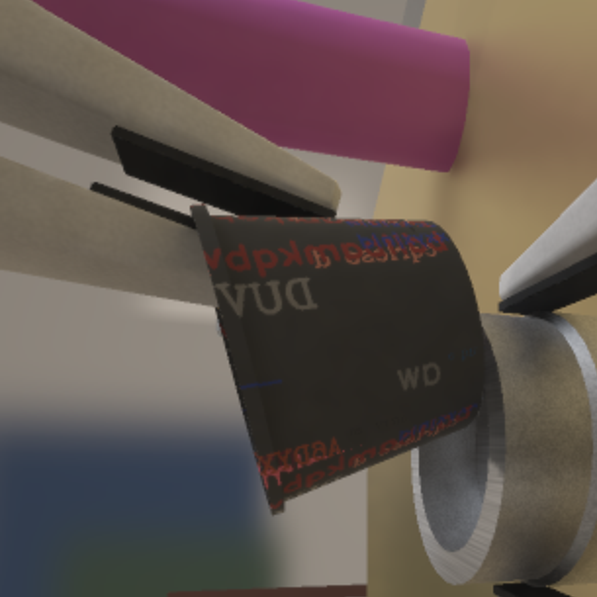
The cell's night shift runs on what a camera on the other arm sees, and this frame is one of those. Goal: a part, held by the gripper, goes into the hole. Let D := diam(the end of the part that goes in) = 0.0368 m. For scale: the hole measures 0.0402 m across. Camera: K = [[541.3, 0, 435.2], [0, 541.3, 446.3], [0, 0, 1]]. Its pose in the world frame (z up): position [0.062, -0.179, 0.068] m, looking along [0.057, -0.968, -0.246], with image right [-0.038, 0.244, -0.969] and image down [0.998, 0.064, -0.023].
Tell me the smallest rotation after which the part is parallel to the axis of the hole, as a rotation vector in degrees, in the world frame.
[2, -15, 1]
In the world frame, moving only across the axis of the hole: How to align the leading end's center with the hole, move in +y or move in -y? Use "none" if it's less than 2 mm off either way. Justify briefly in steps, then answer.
Move down in the image ≈ 21.7 mm, along [1.00, -0.05, 0.00]
Move away from the camera ≈ 4.8 mm, along [-0.05, -1.00, 0.07]
y: 21.7 × -0.05 + 4.8 × -1.0 = -5.9 mm
Answer: -y
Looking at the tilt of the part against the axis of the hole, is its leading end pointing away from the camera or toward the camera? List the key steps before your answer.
If it were straight, the part would be seen about 72° from end-on
It's seen about 68° from end-on
Its rear end leans 72 - 68 = 4° toward the camera, so its leading end points away from the camera
Answer: away
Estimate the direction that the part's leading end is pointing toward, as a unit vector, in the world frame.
[-0.26, -0.10, -0.96]
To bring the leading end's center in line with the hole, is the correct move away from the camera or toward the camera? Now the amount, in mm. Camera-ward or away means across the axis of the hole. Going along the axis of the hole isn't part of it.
4.8 mm away
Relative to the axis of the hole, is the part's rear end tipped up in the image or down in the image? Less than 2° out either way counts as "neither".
down
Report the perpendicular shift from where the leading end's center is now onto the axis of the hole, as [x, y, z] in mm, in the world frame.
[21.5, -5.8, 0.3]
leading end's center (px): [436, 330]
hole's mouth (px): [447, 447]
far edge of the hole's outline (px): [418, 437]
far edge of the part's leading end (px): [405, 338]
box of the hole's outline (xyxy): [418, 343, 489, 551]
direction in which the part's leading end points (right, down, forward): [0.91, -0.25, 0.32]
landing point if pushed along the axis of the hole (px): [462, 332]
